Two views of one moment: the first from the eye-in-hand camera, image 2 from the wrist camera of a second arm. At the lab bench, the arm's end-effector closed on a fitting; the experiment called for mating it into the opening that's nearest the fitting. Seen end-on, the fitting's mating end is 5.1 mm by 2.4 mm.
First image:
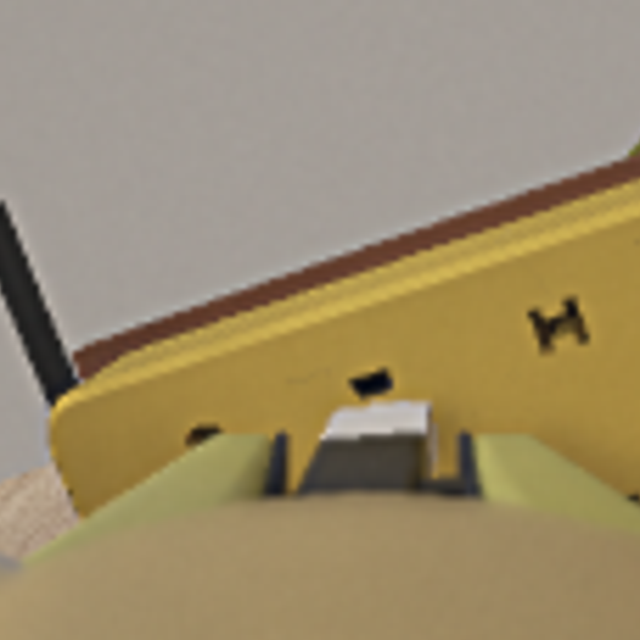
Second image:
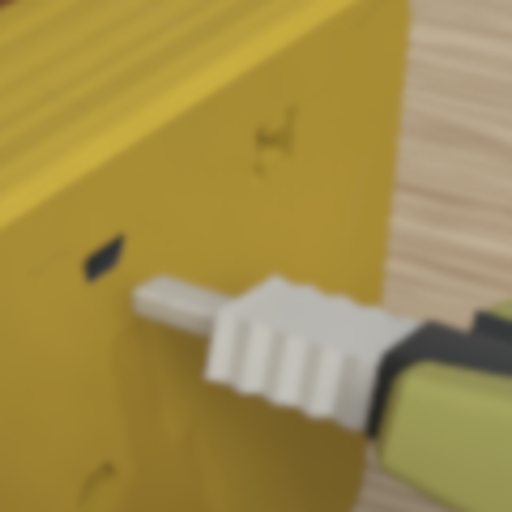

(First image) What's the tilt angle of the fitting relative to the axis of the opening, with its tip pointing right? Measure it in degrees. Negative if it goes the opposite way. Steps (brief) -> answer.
Tip at (391, 411)
30 mm back along its center line: (367, 489)
If it were straight, that would be at (324, 502)
The difference has a component of 42.2 px right
At about 9.57 px/mm, that's 42.2 / 9.57 = 4.4 mm
Its tail end leans asin(4.4 / 30) = 8° that way, so its tip points left
Answer: -8
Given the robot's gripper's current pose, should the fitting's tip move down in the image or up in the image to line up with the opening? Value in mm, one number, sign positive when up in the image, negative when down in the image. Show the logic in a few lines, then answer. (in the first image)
Tip at (391, 411), opening at (372, 384)
Gap along the axis ≈ 3.1 mm
Pushed straight in, it lands at (396, 403)
Its miss has a component of 17.1 px down in the image
Scale that way ≈ 7.51 px/mm
Offset = 17.1 / 7.51 = 2.3 mm
Answer: 2.3
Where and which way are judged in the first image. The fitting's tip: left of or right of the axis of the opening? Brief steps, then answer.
Tip at (391, 411), opening at (372, 384)
Gap along the axis ≈ 3.1 mm
Pushed straight in, it lands at (396, 403)
Its miss has a component of 24.1 px right
Scale that way ≈ 7.78 px/mm
Offset = 24.1 / 7.78 = 3.1 mm
Answer: right
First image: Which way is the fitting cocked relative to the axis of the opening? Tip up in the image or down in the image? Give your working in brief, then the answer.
Tip at (391, 411)
30 mm back along its center line: (367, 489)
If it were straight, that would be at (324, 502)
The difference has a component of 15.8 px up in the image
At about 8.99 px/mm, that's 15.8 / 8.99 = 1.8 mm
Its tail end leans asin(1.8 / 30) = 3° that way, so its tip points down in the image
Answer: down
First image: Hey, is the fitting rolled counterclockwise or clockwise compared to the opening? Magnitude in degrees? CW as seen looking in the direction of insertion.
Hard to tell from this view: somewhere between 37° clockwise and 8° clockwise. A closer look or another angle would help.
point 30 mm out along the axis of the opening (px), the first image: (303, 468)
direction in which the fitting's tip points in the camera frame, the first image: [0.09, -0.20, 0.98]
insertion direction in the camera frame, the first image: [0.24, -0.25, 0.94]
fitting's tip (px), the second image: (146, 295)
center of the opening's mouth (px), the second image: (103, 260)
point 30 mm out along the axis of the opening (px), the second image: (405, 396)
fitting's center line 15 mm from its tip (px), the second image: (306, 348)
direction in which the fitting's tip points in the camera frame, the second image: [-0.86, -0.30, 0.41]
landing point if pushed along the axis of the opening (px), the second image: (117, 282)
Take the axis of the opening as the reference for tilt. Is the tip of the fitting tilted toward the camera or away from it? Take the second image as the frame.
toward
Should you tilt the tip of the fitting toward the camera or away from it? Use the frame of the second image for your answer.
away
